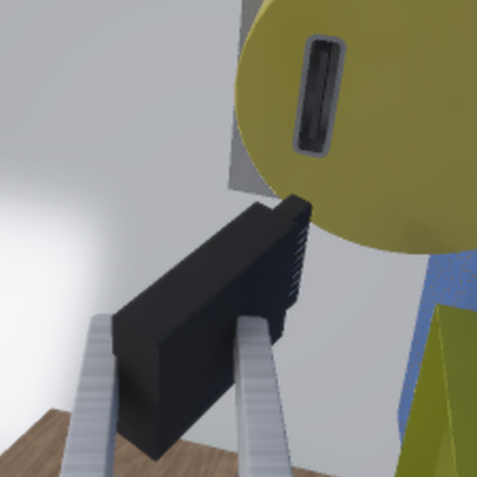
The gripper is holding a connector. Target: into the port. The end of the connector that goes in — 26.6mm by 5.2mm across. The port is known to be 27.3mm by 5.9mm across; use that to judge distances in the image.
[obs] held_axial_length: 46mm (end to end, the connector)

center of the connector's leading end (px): (294, 249)
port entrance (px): (318, 98)
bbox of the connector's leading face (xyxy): [277, 191, 313, 302]
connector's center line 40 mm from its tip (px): (160, 370)
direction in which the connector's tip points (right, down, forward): [0.63, -0.46, 0.63]
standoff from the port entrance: 27 mm
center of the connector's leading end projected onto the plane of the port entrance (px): (314, 170)
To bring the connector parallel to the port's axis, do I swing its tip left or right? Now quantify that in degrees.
left, 25°
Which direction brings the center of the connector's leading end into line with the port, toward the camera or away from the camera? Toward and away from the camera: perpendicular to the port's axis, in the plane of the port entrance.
toward
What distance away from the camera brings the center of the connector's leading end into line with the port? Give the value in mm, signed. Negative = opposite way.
-18
